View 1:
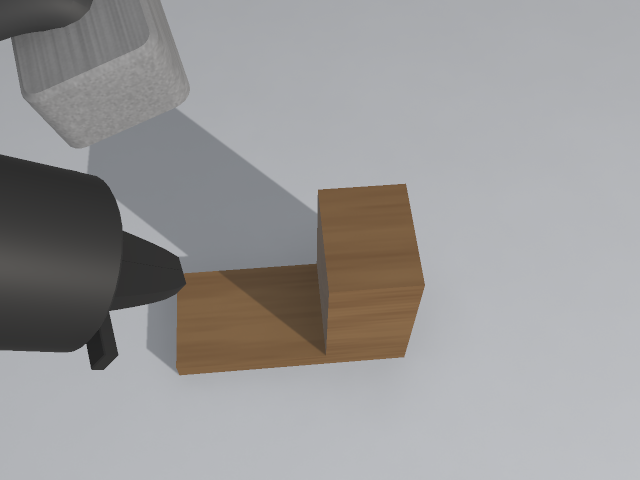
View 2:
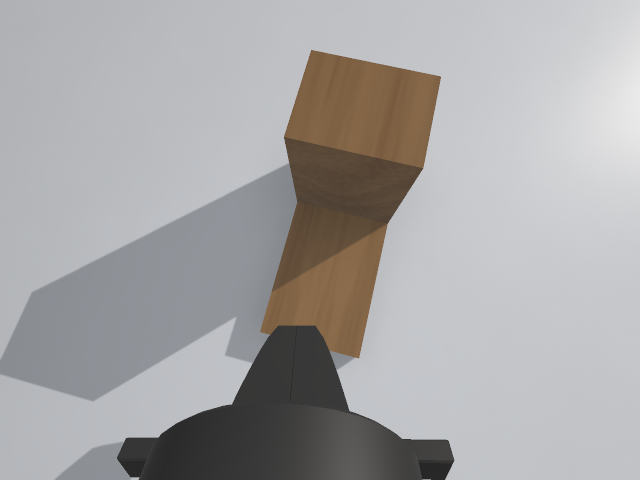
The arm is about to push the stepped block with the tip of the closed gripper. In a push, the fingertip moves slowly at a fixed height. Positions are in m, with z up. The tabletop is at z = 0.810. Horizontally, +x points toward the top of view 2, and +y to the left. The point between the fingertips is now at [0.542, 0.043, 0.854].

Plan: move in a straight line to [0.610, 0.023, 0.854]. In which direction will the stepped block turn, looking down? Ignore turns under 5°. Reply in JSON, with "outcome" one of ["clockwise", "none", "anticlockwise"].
{"outcome": "none"}

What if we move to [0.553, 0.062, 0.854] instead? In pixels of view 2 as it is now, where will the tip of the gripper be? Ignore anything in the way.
[250, 303]

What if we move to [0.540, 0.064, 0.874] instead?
[230, 338]

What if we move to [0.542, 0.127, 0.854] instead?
[87, 330]

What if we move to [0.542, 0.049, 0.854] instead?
[281, 331]

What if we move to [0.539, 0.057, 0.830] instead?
[270, 337]

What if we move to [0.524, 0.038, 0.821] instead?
[312, 369]

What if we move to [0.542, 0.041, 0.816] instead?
[306, 330]
